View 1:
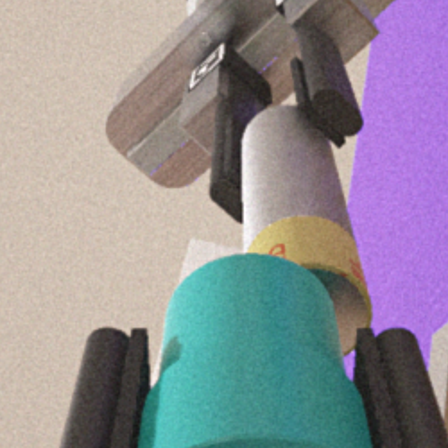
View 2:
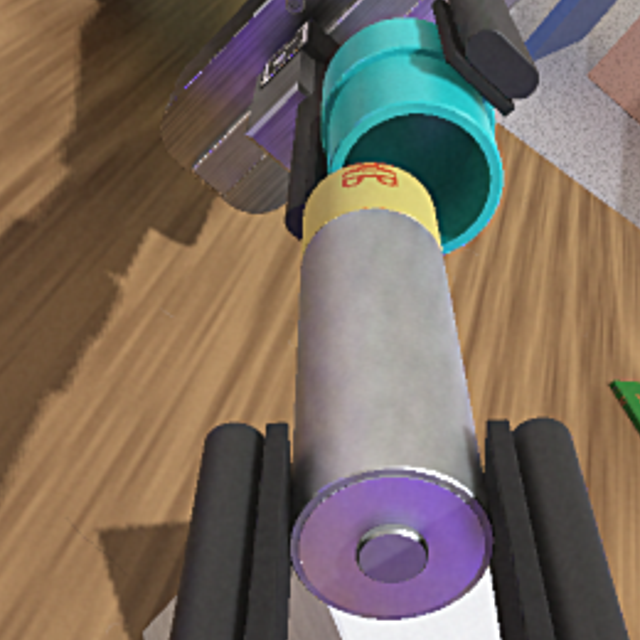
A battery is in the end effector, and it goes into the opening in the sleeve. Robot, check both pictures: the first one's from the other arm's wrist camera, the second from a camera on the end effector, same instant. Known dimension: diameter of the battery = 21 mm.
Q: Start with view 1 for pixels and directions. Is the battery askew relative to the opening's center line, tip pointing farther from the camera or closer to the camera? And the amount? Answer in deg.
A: Closer, 2 degrees
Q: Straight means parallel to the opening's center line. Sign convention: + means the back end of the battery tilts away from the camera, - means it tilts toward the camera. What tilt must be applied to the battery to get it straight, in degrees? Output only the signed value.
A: -2
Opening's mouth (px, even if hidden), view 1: x=250, y=322
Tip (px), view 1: x=309, y=317
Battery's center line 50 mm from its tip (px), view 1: x=290, y=180
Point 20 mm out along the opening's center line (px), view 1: x=248, y=254
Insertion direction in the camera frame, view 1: [0.00, 0.45, -0.89]
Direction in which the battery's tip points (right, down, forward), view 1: [-0.01, 0.42, -0.91]
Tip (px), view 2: x=369, y=221
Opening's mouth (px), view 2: x=415, y=183
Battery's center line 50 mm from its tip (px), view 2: x=383, y=423
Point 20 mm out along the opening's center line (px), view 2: x=423, y=244
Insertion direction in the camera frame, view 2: [0.00, -0.43, 0.90]
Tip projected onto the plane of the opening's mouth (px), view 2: x=369, y=220
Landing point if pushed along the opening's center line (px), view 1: x=309, y=319
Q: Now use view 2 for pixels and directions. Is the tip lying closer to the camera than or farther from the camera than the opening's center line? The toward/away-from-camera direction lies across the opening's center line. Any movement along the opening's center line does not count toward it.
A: Farther
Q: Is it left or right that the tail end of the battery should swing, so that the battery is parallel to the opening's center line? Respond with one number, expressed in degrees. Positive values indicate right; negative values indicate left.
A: -1
